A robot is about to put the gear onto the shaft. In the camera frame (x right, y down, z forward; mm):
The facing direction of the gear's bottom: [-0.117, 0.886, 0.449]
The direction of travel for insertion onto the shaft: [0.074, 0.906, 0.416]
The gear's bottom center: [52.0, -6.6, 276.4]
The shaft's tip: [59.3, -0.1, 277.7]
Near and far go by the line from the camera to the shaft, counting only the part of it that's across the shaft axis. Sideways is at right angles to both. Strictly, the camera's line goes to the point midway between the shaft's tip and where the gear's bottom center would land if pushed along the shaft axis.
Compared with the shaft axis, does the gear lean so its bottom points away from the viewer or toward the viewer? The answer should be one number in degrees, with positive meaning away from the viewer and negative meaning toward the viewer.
0

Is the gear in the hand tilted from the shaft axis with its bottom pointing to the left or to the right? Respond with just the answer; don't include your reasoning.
Left

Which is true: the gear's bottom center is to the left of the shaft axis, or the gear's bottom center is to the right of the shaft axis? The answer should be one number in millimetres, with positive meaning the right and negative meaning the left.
-7.0
